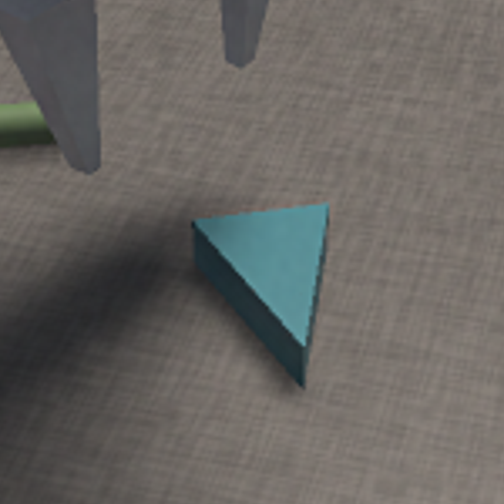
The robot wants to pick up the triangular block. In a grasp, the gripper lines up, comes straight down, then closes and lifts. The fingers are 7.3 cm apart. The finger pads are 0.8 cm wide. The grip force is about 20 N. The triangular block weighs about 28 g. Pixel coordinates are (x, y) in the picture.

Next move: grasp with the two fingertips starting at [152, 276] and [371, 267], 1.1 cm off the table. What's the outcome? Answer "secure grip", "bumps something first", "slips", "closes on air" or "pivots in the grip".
secure grip
